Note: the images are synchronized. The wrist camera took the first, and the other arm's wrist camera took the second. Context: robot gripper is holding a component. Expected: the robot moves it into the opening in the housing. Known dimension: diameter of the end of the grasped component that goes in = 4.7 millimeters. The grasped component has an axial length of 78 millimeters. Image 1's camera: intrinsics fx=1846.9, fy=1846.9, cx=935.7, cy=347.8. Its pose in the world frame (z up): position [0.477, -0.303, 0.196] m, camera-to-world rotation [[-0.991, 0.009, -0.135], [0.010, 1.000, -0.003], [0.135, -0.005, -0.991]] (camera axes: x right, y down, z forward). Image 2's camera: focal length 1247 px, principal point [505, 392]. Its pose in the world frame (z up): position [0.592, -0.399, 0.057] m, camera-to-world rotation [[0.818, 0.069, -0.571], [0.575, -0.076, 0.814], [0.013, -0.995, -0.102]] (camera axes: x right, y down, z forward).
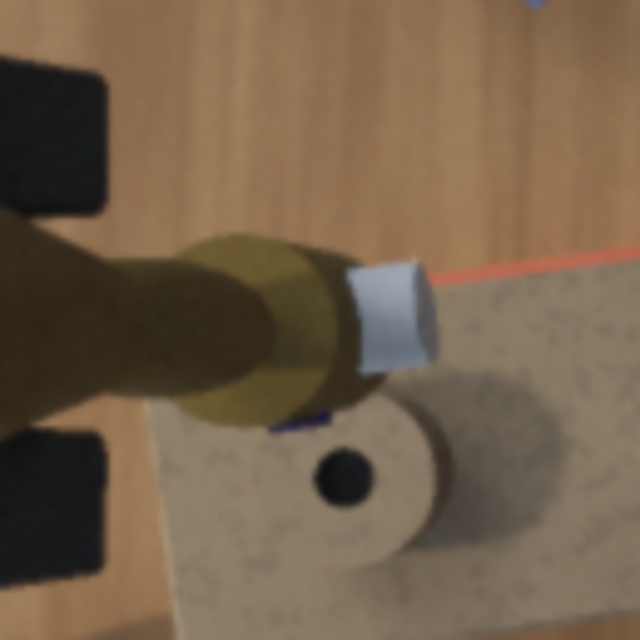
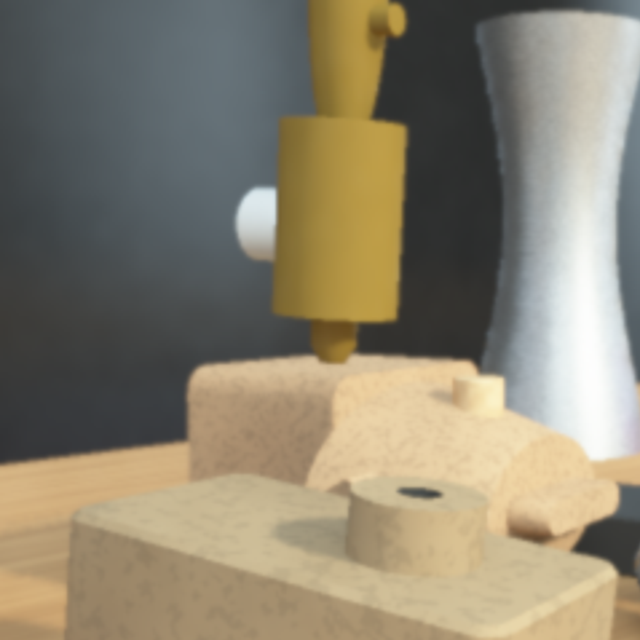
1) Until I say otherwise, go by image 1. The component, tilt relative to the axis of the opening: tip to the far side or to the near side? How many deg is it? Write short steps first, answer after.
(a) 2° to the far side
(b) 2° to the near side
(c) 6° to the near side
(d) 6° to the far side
If it were straight, the component would be seen about 16° from end-on
It's seen about 14° from end-on
Its back end leans 16 - 14 = 2° to the near side, so its tip points to the far side
Answer: a

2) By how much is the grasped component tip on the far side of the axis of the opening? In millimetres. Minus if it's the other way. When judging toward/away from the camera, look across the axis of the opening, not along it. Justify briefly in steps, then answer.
Image 1: tip at [330, 333], opening at [344, 478]
Image 2: tip at [332, 362], opening at [420, 492]
Let g be the gap along the axis, d the offset away from image 1's camera, and s the offset downward in image 1
s ≈ -11.9 mm
In image 1 it looks -1.9 mm out along the axis: 0.29 g + 0.95 d + 0.12 s = -1.9
In image 2 it looks 12.5 mm out along the axis: 0.97 g - 0.12 d + 0.2 s = 12.5
Solving: g = 14.7 mm, d = -5.0 mm
Answer: -5.0

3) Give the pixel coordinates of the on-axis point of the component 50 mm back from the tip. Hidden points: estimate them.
[88, 326]

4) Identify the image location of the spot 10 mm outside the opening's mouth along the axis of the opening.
[308, 488]

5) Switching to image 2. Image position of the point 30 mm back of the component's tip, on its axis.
[345, 63]

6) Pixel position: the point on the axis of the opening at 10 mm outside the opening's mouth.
[428, 404]

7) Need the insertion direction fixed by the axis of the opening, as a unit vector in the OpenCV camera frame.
[-0.11, 0.98, 0.15]

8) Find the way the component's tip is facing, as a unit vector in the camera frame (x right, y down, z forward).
[-0.06, 0.99, 0.13]

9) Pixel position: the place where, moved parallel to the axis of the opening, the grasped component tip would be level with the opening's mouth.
[320, 501]

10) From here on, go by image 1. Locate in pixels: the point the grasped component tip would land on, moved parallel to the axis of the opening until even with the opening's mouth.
[381, 333]

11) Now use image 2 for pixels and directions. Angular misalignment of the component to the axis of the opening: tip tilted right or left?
Right

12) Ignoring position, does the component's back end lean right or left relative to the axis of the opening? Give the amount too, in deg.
Left, 2°
